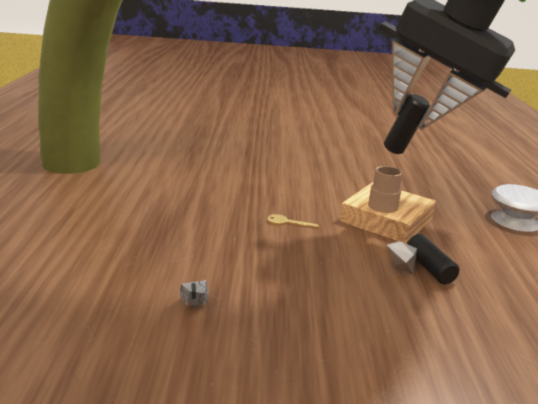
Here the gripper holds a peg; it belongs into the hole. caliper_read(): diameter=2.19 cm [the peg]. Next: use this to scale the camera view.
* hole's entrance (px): [388, 170]
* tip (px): [392, 148]
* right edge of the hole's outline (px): [400, 172]
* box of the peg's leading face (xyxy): [384, 143, 401, 154]
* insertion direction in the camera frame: [-0.07, 0.91, 0.42]
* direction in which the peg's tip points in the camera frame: [-0.31, 0.74, 0.59]
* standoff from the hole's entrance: 23.1 mm
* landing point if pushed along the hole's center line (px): [389, 170]

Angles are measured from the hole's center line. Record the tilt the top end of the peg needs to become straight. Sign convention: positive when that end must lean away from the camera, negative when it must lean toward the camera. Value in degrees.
9.6°

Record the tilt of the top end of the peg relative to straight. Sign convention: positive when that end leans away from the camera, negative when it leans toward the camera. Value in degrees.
-9.6°

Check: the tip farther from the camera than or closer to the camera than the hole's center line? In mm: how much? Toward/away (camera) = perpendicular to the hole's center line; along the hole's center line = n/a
Can't tell exactly from this view: probably between 4.0 mm closer and 9.0 mm farther. A closer look or another angle would help.

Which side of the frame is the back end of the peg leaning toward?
Right
